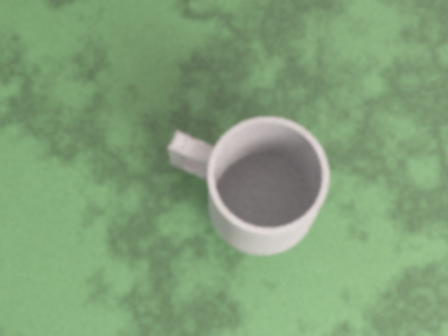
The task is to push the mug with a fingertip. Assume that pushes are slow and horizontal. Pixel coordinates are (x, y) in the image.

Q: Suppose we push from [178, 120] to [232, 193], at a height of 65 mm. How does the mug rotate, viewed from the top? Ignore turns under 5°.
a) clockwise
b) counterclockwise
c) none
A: b
